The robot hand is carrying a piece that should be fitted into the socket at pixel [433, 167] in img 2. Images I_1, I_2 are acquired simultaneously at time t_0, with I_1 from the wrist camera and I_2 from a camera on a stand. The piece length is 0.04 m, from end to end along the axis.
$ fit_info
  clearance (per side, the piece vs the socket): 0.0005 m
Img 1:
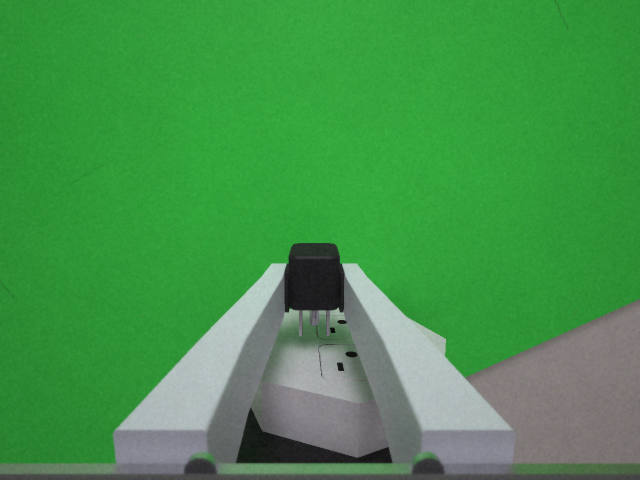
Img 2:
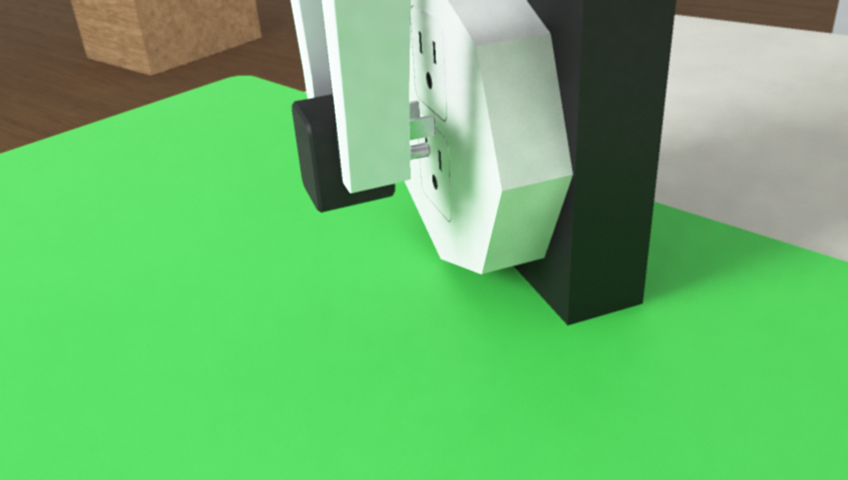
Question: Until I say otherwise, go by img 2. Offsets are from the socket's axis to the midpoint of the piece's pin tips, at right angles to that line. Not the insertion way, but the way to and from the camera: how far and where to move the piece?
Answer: 24 mm farther from the camera
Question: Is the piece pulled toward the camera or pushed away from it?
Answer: pulled
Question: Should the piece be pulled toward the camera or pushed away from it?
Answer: pushed
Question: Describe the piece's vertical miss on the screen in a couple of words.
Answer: Too far up
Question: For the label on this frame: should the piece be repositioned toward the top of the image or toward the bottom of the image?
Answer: Bottom
